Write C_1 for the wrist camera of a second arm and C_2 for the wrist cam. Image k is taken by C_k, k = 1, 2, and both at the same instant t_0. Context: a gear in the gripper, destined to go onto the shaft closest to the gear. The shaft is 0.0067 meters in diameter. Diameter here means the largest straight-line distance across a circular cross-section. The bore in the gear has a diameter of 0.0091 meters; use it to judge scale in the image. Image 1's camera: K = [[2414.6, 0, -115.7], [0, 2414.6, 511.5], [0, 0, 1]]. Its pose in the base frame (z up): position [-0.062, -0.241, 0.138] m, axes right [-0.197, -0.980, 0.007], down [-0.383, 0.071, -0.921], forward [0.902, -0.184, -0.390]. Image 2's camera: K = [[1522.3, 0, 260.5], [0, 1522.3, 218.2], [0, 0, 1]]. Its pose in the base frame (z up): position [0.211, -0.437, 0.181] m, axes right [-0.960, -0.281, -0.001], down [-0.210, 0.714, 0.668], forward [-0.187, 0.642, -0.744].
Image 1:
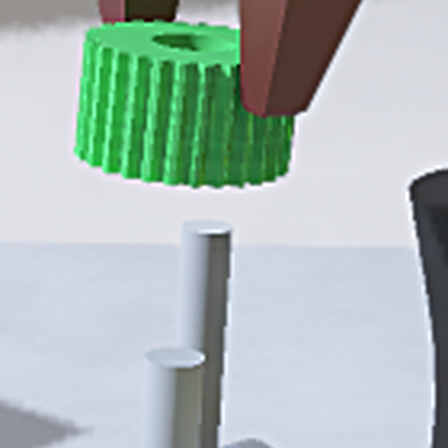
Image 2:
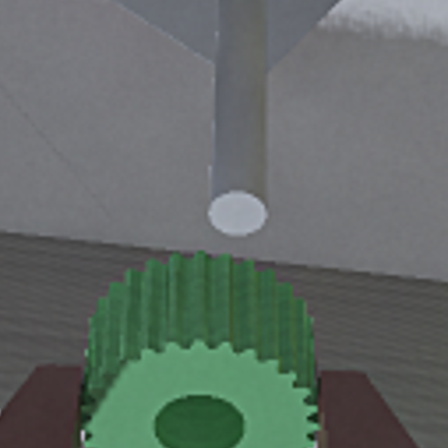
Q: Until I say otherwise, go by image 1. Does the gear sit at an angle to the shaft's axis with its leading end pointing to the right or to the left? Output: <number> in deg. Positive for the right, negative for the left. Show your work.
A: Leading end at (180, 160)
10 mm back along its center line: (190, 69)
If it were straight, that would be at (185, 69)
The difference has a component of 4.8 px to the right
At about 9.36 px/mm, that's 4.8 / 9.36 = 0.5 mm
Its rear end leans asin(0.5 / 10) = 3° that way, so its leading end points to the left
Answer: -3
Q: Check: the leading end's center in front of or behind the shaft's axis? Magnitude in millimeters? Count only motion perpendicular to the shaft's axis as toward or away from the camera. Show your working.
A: Image 1: leading end at (180, 160), shaft at (174, 356)
Image 2: leading end at (201, 336), shaft at (237, 213)
Let g be the gap along the axis, d the offset away from image 1's camera, and s the offset to the right in image 1
s ≈ -0.5 mm
In image 1 it looks 21.4 mm out along the axis: 0.95 g + 0.33 d = 21.4
In image 2 it looks -3.5 mm across the axis (right is positive): -0.83 d + 0.55 s = -3.5
Solving: g = 21.2 mm, d = 3.9 mm
Answer: 3.9 mm behind
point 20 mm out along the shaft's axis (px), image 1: (184, 181)
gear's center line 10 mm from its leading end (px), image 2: (200, 405)
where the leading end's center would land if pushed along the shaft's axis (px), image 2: (207, 202)
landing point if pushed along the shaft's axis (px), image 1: (170, 345)
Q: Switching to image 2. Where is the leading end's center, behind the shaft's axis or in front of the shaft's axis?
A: in front
